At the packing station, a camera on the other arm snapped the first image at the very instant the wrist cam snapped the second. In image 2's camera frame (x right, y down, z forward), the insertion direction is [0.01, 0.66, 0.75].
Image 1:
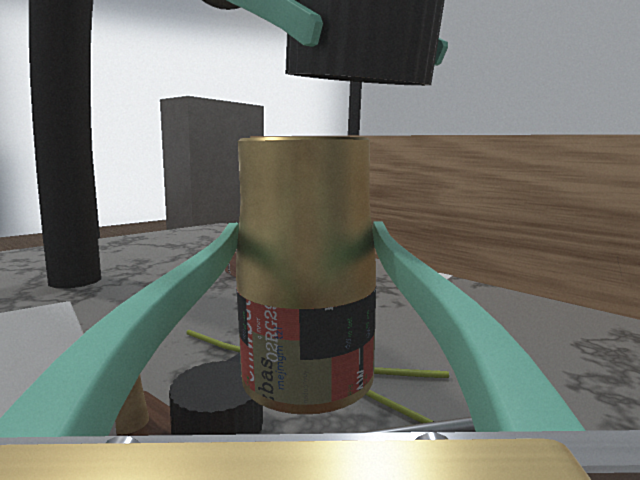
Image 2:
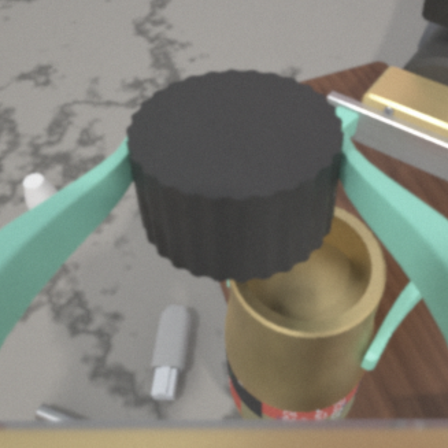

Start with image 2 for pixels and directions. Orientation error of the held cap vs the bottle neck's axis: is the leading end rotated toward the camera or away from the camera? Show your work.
Leading end at [237, 205]
20 mm back along its center line: [236, 149]
If it were straight, that would be at [235, 158]
The difference has a component of 8.8 px away from the camera
At about 2.92 px/mm, that's 8.8 / 2.92 = 3.0 mm
Its tail end leans asin(3.0 / 20) = 9° that way, so its leading end points toward the camera
Answer: toward

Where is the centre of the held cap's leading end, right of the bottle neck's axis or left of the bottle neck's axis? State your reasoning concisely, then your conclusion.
Leading end at [237, 205], bottle neck at [306, 260]
Gap along the axis ≈ 21.0 mm
Pushed straight on, it lands at [239, 246]
Its miss has a component of 67.3 px left
Scale that way ≈ 3.28 px/mm
Offset = 67.3 / 3.28 = 20.5 mm
Answer: left

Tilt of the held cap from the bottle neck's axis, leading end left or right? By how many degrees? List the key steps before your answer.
Leading end at [237, 205]
20 mm back along its center line: [236, 149]
If it were straight, that would be at [235, 158]
The difference has a component of 0.6 px left
At about 3.92 px/mm, that's 0.6 / 3.92 = 0.2 mm
Its tail end leans asin(0.2 / 20) = 1° that way, so its leading end points right
Answer: 1 deg right

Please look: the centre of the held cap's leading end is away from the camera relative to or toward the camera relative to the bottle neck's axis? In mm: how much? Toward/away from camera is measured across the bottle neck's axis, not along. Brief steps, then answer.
Image 2: leading end at [237, 205], bottle neck at [306, 260]
Image 1: leading end at [357, 79], bottle neck at [304, 138]
Let g be the gap along the axis, d the offset away from image 2's camera, and s the offset to the right in image 2
s ≈ -20.5 mm
In image 2 it looks 12.3 mm out along the axis: 0.52 g + 0.85 d + 0.1 s = 12.3
In image 1 it looks 20.8 mm out along the axis: 1.0 g + 0.02 d + 0.01 s = 20.8
Solving: g = 20.9 mm, d = 4.1 mm
Answer: 4.1 mm away
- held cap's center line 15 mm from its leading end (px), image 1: [361, 34]
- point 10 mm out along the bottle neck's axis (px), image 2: [308, 242]
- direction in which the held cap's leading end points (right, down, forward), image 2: [0.01, 0.76, 0.65]
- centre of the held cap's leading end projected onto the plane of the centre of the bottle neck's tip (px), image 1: [356, 138]
